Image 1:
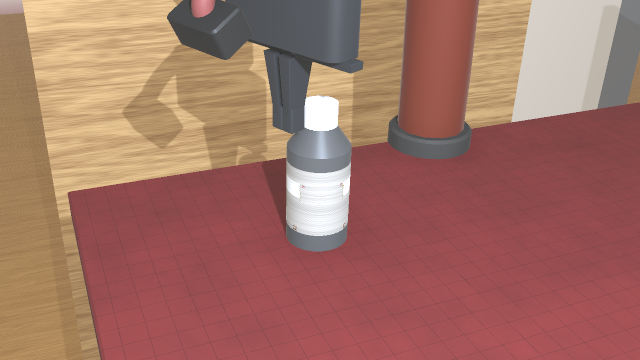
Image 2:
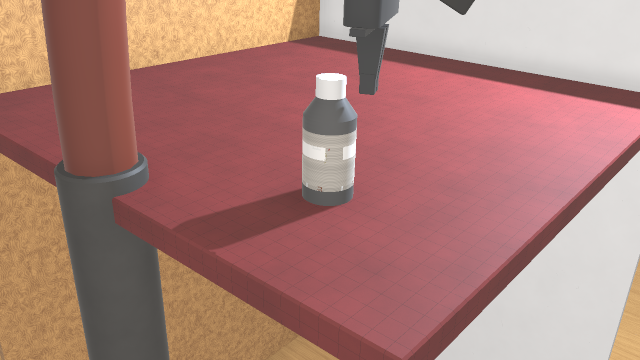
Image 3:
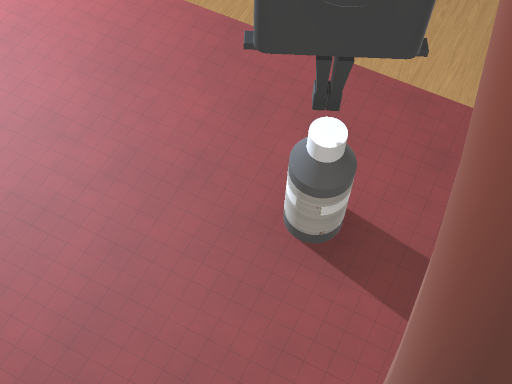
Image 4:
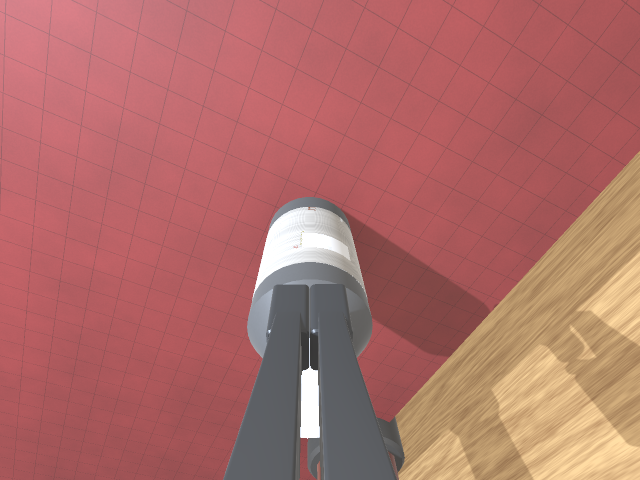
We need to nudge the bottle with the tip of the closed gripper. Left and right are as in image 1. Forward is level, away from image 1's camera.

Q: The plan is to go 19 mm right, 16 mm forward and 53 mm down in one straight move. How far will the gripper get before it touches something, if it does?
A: About 21 mm
